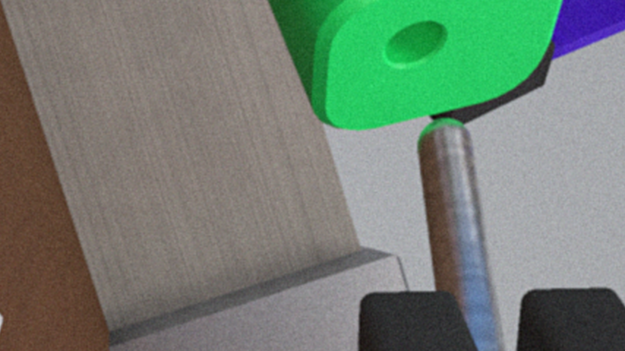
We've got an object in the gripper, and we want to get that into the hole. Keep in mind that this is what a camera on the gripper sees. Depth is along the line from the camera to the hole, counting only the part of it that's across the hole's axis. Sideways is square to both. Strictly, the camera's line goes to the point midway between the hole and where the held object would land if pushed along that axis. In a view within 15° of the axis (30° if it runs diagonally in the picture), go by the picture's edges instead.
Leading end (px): (441, 124)
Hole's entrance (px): (415, 45)
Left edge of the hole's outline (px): (387, 59)
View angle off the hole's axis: 54 degrees
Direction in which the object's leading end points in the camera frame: [-0.02, -0.86, 0.51]
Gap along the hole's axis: 11 mm
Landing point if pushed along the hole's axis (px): (404, 45)

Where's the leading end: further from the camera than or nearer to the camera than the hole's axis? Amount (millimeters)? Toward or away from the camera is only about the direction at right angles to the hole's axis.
Nearer, 1 mm

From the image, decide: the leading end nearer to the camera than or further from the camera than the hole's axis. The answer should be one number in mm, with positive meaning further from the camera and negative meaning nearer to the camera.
-1

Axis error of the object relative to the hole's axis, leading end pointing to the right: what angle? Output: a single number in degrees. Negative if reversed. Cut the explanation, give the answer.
13

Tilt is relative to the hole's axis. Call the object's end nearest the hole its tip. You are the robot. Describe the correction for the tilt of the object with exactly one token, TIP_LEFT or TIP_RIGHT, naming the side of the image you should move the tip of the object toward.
TIP_LEFT
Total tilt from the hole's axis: 15 degrees
